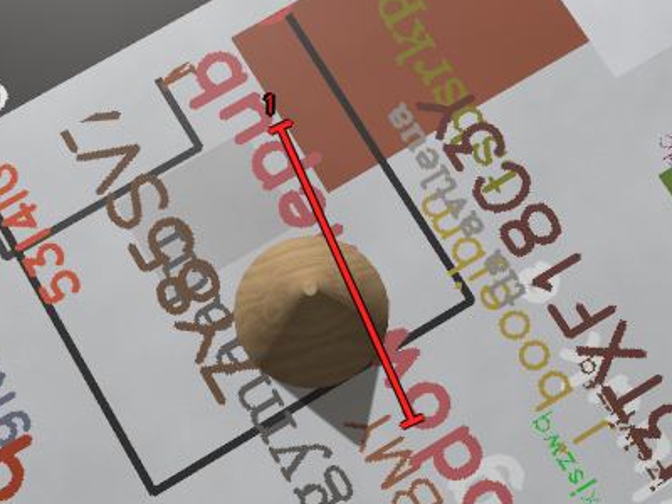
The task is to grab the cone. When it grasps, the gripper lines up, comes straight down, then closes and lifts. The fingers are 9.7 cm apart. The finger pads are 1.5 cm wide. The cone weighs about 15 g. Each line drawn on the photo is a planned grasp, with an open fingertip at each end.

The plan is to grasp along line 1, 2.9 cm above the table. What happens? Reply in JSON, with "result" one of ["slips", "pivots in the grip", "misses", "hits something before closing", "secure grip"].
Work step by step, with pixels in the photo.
Open fingertips: [280, 127] and [412, 421]
Way in: clear.
The fingers overlap it by 0.3 cm from their tips.
They meet a corner or a slope.
That's too steep for friction to hold.
Answer: {"result": "slips"}
